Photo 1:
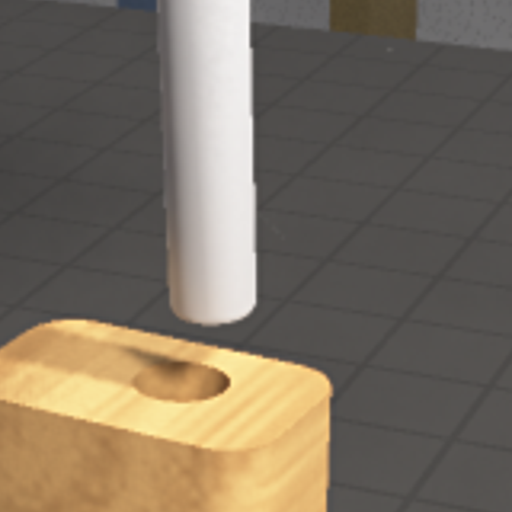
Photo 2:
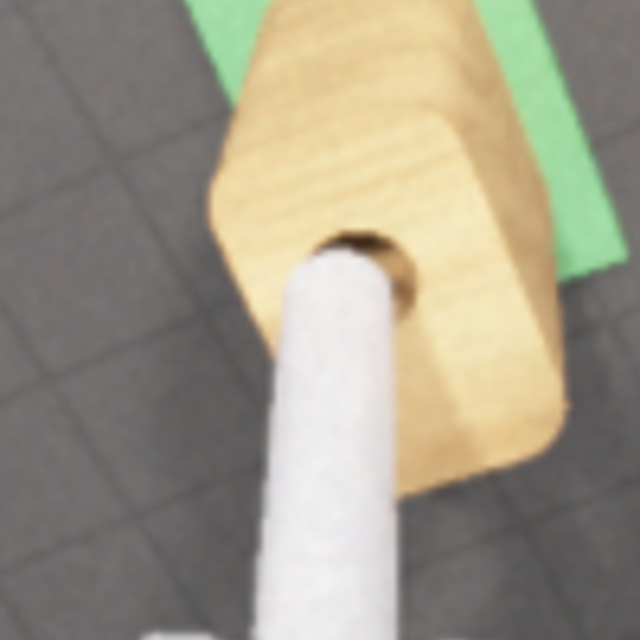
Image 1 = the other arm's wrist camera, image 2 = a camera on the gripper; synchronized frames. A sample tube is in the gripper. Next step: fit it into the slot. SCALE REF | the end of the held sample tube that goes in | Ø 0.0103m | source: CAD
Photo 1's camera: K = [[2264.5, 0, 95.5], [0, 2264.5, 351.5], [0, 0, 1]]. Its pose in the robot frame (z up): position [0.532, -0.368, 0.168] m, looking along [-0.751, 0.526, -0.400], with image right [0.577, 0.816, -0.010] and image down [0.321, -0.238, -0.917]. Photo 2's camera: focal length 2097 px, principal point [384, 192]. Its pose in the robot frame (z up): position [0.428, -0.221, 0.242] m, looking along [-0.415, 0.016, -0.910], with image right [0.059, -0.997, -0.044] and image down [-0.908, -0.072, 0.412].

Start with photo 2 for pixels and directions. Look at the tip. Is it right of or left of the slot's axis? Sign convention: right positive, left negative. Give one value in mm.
-2.0
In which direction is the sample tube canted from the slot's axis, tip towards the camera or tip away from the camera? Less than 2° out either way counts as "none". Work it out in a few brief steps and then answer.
Tip at [337, 296]
50 mm back along its center line: [326, 615]
If it were straight, that would be at [293, 610]
The difference has a component of 0.4 px away from the camera
At about 11.33 px/mm, that's 0.4 / 11.33 = 0.0 mm
Its back end leans asin(0.0 / 50) = 0° that way
Final answer: none
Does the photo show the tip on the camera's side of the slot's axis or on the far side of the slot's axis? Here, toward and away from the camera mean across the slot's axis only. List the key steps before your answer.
Photo 2: tip at [337, 296], slot at [360, 283]
Photo 1: tip at [213, 308], slot at [181, 381]
Let g be the gap along the axis, d the offset away from photo 2's camera, and s the offset to the right in photo 2
s ≈ -2.0 mm
In photo 2 it looks 1.5 mm out along the axis: 0.45 g + 0.89 d + 0.01 s = 1.5
In photo 1 it looks 8.7 mm out along the axis: 0.91 g + 0.34 d - 0.23 s = 8.7
Solving: g = 10.4 mm, d = -3.5 mm
Final answer: Camera's side
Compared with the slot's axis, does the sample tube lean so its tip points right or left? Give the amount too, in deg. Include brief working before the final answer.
Tip at [337, 296]
50 mm back along its center line: [326, 615]
If it were straight, that would be at [293, 610]
The difference has a component of 33.1 px right
At about 13.73 px/mm, that's 33.1 / 13.73 = 2.4 mm
Its back end leans asin(2.4 / 50) = 3° that way, so its tip points left
Final answer: 3° left
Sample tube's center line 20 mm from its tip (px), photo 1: [207, 148]
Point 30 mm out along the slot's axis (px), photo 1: [182, 145]
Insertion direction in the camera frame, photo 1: [0.01, 0.92, 0.40]
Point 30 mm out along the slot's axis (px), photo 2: [341, 439]
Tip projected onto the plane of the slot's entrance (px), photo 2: [344, 248]
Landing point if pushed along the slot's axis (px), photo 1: [212, 388]
